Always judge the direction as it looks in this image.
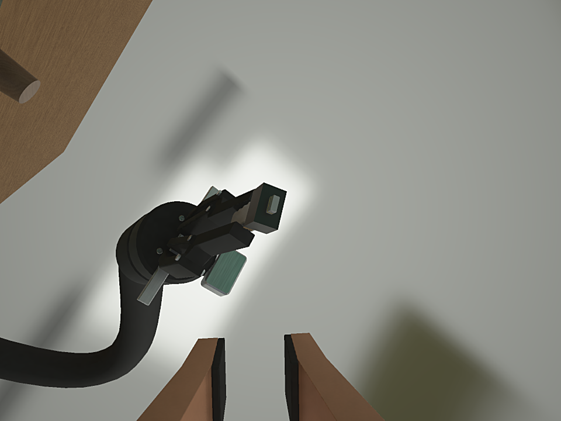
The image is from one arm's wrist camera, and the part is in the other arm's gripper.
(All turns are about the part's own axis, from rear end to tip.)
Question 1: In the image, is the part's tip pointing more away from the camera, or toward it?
Toward

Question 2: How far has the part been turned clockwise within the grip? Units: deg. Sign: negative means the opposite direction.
-15
